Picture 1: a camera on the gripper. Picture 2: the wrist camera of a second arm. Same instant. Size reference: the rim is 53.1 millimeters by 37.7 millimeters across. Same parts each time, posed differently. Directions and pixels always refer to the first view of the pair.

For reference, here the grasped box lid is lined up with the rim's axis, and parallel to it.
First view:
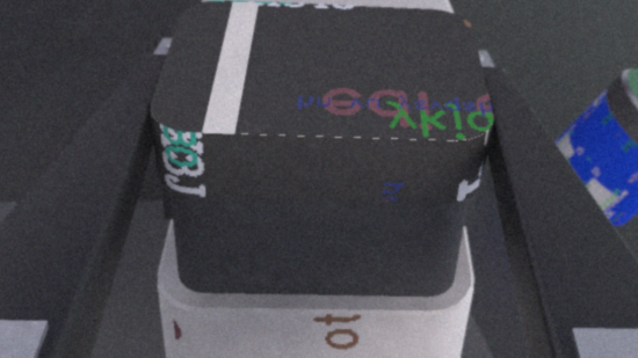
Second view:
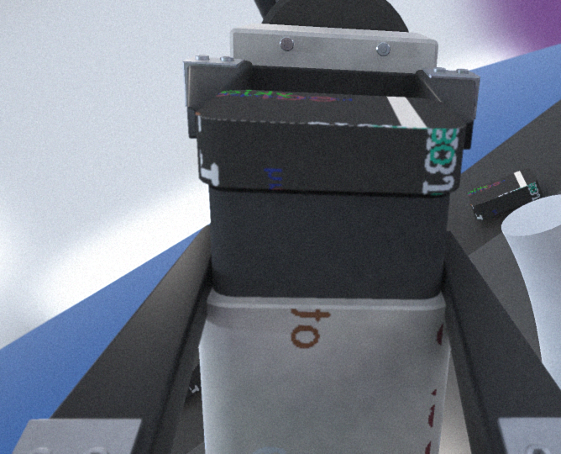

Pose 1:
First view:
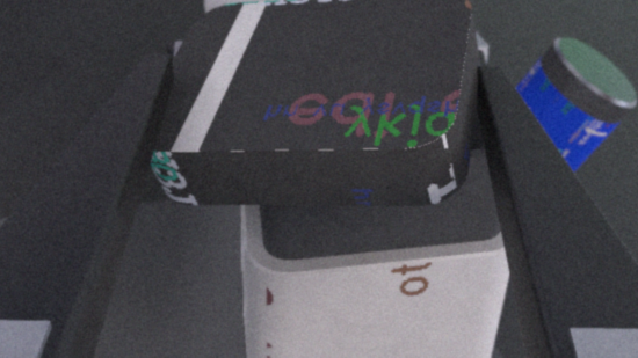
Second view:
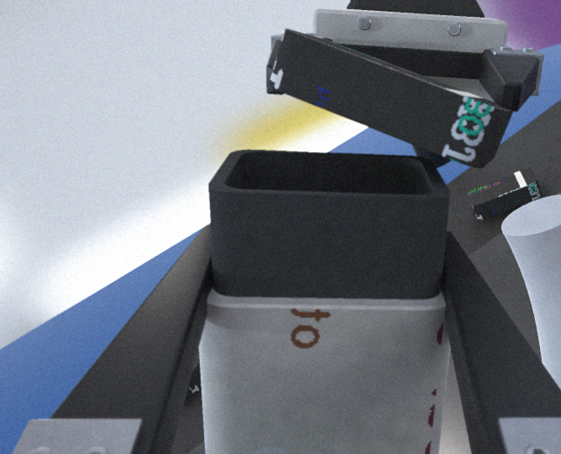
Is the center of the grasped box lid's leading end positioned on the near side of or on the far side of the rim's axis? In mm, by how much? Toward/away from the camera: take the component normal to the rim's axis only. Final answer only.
near side, 18 mm
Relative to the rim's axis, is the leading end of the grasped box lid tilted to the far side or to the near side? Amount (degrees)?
far side, 6°
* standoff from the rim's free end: 9 mm

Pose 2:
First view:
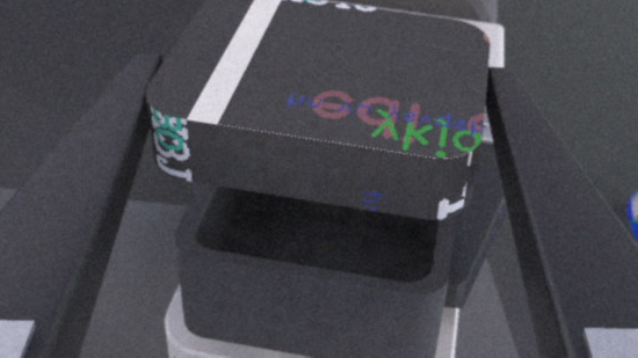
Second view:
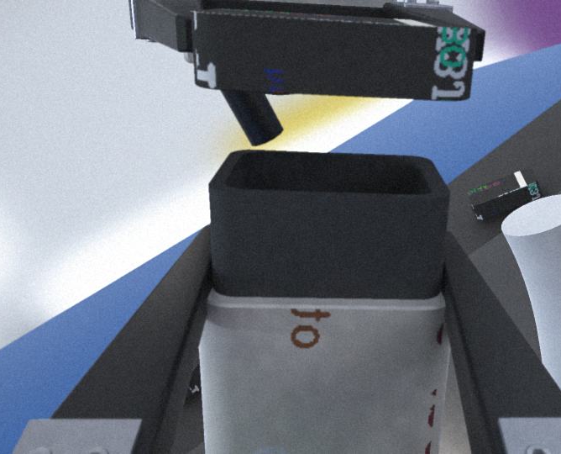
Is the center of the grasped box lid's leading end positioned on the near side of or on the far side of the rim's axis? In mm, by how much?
0 mm
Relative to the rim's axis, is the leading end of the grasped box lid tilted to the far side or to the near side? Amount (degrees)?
0°
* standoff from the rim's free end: 21 mm

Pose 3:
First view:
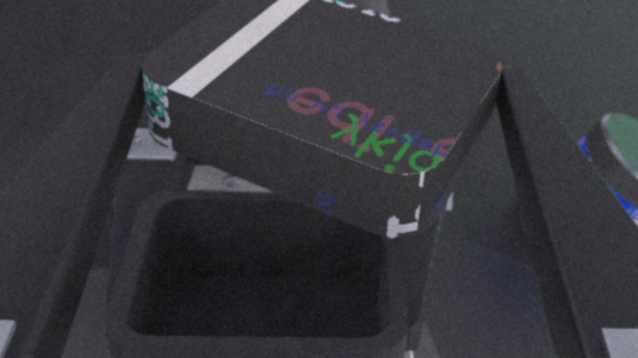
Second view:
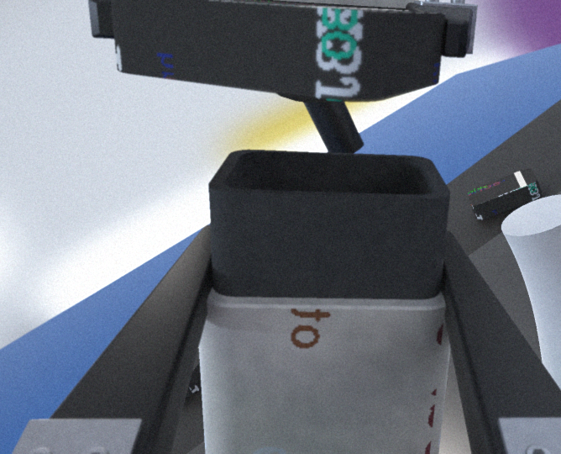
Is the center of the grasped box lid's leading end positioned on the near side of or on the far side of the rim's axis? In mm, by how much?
far side, 13 mm
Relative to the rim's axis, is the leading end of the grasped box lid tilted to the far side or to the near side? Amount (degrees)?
0°
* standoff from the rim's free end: 23 mm

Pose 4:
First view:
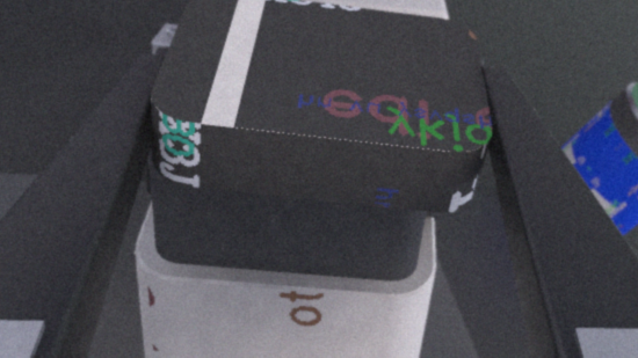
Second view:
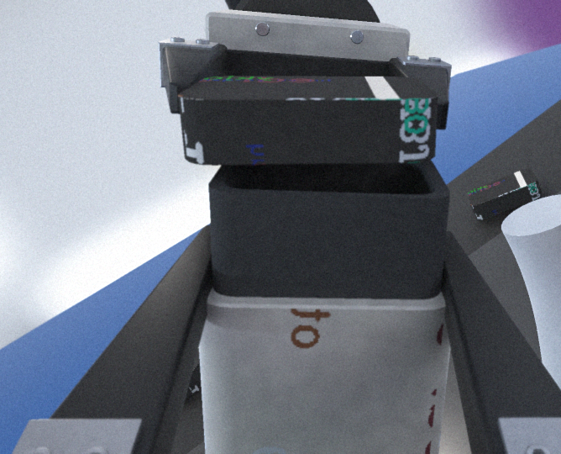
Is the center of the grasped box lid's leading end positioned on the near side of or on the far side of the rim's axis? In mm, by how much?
near side, 8 mm
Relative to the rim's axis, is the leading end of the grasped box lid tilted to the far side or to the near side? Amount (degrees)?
0°
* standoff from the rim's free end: 5 mm

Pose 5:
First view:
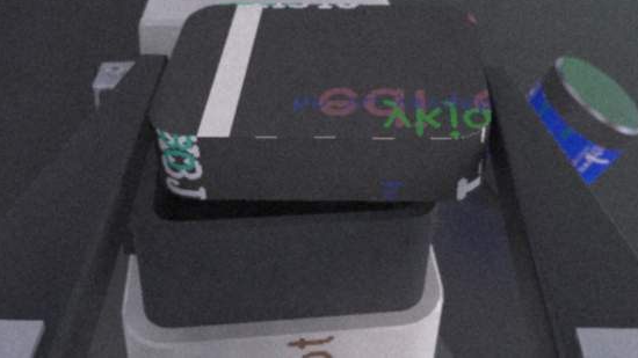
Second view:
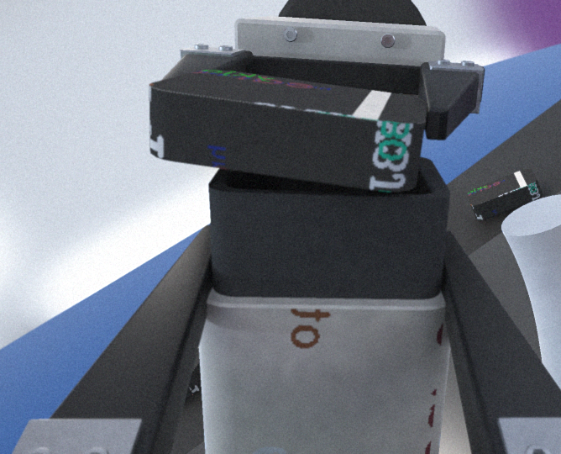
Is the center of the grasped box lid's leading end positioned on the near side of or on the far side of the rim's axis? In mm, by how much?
far side, 3 mm
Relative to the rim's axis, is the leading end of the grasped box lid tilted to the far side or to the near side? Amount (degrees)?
0°
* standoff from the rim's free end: 5 mm
